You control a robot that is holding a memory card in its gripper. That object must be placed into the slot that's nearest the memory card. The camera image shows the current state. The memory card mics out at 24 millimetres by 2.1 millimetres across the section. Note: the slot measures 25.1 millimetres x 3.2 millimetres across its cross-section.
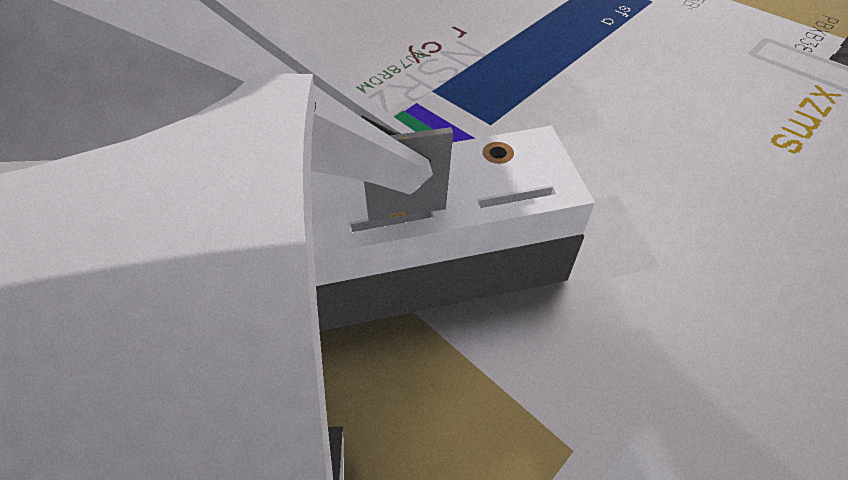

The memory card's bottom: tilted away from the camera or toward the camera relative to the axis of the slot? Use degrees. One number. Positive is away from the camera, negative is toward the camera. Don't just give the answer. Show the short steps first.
If it were straight, the memory card would be seen about 40° from end-on
It's seen about 38° from end-on
Its tail end leans 40 - 38 = 2° toward the camera, so its bottom points away from the camera
Answer: 2

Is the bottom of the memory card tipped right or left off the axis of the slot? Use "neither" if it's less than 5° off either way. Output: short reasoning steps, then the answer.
Bottom at [407, 212]
30 mm back along its center line: [406, 141]
If it were straight, that would be at [400, 138]
The difference has a component of 5.9 px right
At about 3.89 px/mm, that's 5.9 / 3.89 = 1.5 mm
Its tail end leans asin(1.5 / 30) = 3° that way, so its bottom points left
Answer: neither

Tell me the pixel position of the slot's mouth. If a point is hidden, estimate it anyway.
[391, 219]

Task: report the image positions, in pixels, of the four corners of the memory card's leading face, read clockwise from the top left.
[367, 216], [444, 204], [445, 209], [368, 221]

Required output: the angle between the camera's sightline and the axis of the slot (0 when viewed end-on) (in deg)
39°

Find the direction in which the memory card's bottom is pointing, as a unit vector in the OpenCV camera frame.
[-0.02, 0.57, 0.82]

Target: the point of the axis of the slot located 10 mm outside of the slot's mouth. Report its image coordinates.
[388, 198]

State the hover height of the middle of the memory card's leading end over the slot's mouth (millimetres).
1.8 mm

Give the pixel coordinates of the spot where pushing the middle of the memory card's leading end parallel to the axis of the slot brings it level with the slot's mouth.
[407, 216]

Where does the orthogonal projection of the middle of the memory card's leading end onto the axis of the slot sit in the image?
[390, 216]

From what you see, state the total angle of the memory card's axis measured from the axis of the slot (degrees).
4°
